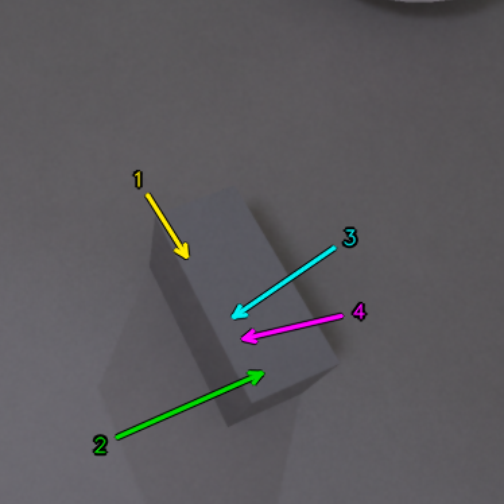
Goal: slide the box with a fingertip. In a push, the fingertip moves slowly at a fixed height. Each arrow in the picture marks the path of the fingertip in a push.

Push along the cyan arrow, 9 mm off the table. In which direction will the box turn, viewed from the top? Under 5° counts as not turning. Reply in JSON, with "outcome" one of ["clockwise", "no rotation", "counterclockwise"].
{"outcome": "no rotation"}

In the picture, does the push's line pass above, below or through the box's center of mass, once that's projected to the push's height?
Through it

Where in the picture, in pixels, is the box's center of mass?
(231, 308)

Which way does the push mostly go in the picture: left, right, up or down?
left

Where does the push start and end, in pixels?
From (334, 247) to (234, 316)
